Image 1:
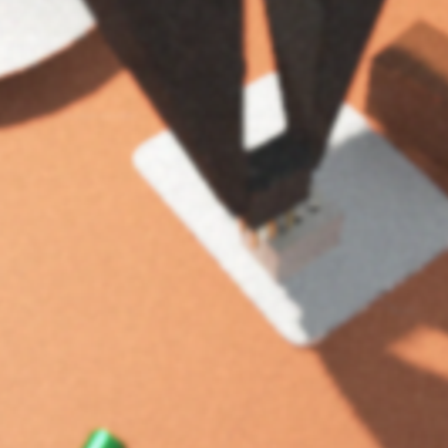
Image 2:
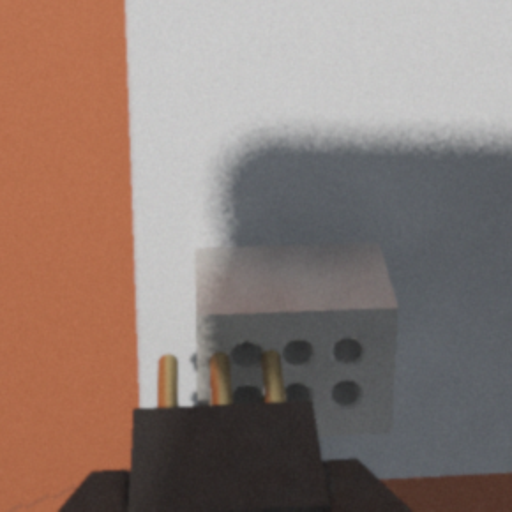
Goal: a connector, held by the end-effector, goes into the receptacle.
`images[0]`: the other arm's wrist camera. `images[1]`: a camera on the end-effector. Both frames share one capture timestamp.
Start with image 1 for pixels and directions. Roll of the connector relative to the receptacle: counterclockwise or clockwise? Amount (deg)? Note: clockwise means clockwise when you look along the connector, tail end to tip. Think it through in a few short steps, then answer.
Across its tip, its midline runs from [245, 240] to [284, 216]
Matched to the receptacle, that would run from [245, 240] to [284, 216]
So it's rolled about 0°
Answer: 0 degrees
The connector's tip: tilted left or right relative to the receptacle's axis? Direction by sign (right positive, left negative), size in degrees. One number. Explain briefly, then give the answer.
Tip at [265, 228]
20 mm back along its center line: [268, 176]
If it were straight, that would be at [265, 175]
The difference has a component of 2.6 px right
At about 4.64 px/mm, that's 2.6 / 4.64 = 0.6 mm
Its tail end leans asin(0.6 / 20) = 2° that way, so its tip points left
Answer: -2
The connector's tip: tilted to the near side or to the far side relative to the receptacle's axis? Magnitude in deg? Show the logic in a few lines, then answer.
If it were straight, the connector would be seen about 35° from end-on
It's seen about 34° from end-on
Its tail end leans 35 - 34 = 1° to the near side, so its tip points to the far side
Answer: Far side, 1 degree
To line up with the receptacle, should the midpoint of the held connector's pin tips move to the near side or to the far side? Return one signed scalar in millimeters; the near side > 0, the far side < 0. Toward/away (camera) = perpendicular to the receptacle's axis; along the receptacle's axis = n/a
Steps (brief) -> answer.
Image 1: tip at [265, 228], receptacle at [291, 212]
Image 2: tip at [219, 381], receptacle at [296, 375]
Let g be the gap along the axis, d the offset away from image 1's camera, and s the offset to the right in image 1
s ≈ -6.0 mm
In image 1 it looks -3.9 mm out along the axis: 0.59 g + 0.81 d + 0.02 s = -3.9
In image 2 it looks -0.6 mm out along the axis: 0.56 g - 0.57 d + 0.6 s = -0.6
Solving: g = 0.3 mm, d = -4.9 mm
Answer: -4.9
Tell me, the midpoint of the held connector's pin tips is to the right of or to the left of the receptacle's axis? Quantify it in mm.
Left, 6.0 mm
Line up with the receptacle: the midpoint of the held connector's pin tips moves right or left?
Right
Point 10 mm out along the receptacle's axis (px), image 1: [292, 186]
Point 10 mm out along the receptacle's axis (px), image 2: [305, 435]
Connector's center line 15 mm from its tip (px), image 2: [225, 481]
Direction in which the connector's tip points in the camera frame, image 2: [-0.13, -0.39, 0.91]
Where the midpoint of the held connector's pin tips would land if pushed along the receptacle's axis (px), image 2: [219, 379]
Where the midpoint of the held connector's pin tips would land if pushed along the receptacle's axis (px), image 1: [265, 228]
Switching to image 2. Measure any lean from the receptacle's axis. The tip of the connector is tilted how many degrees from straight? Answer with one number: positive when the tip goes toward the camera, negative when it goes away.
+2°
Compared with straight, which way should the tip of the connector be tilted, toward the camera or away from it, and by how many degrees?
Away from the camera, 2°
